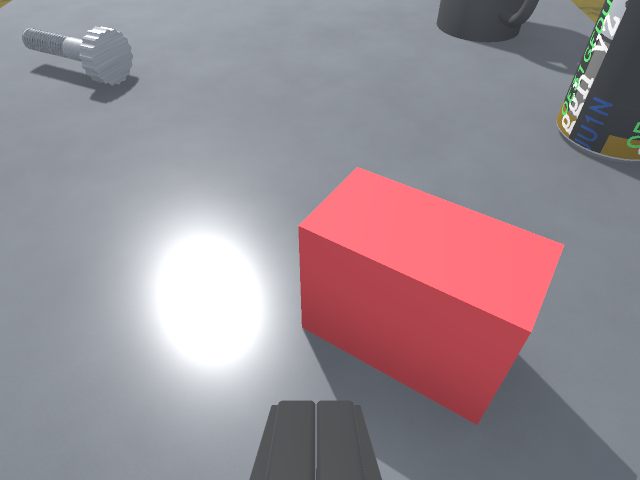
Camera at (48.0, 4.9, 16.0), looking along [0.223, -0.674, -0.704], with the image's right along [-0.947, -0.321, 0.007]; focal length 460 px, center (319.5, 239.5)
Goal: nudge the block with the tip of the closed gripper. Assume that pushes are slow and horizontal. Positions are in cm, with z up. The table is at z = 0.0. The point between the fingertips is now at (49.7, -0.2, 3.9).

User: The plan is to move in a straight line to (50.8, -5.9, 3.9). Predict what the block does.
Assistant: It slides, and turns clockwise by about 25° (seen from above).
